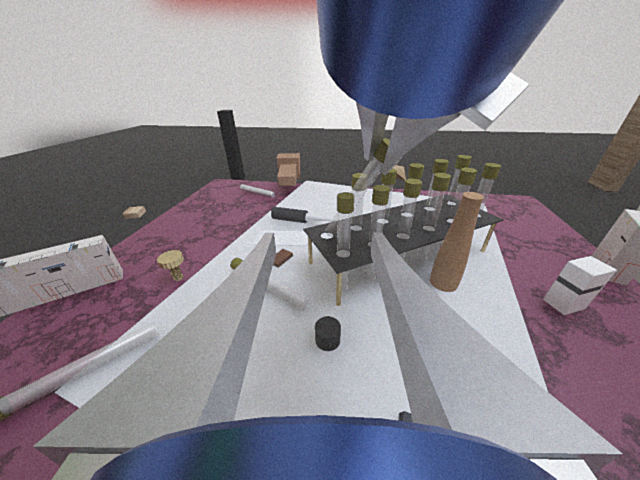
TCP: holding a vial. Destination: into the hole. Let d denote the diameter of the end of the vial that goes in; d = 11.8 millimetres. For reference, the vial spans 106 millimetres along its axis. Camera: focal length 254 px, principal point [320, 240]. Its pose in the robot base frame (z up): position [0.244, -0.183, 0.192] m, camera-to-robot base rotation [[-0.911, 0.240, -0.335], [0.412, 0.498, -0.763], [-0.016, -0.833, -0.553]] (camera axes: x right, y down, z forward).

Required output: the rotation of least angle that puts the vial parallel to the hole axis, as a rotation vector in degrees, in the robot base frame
[21, 19, 0]
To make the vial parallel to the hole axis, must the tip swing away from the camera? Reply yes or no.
no
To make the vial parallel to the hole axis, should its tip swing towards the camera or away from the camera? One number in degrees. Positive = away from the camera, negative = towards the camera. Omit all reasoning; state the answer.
-12
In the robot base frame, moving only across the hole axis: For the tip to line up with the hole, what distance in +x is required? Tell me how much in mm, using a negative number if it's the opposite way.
1.3
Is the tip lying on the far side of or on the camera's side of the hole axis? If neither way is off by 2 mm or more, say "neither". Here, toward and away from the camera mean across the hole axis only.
camera's side
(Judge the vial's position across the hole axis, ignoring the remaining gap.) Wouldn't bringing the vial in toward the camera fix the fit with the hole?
No
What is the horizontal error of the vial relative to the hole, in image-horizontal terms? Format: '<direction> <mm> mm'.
right 3.2 mm
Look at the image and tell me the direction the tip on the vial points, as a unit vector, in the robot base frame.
[0.32, -0.35, -0.88]
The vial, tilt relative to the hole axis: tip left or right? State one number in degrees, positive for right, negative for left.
-26
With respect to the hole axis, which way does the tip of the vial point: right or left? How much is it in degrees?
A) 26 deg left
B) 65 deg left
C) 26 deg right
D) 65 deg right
A
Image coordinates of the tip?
[330, 233]
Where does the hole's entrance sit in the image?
[327, 234]
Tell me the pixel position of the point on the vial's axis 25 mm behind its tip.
[341, 216]
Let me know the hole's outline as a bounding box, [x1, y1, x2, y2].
[320, 231, 333, 238]
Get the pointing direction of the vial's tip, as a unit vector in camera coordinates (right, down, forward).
[-0.42, 0.63, 0.65]
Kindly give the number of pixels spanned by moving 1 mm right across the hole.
0.9
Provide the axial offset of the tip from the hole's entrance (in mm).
3.9
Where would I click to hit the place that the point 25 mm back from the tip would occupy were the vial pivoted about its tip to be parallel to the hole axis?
[330, 211]
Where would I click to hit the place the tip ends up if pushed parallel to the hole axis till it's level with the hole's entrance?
[330, 236]
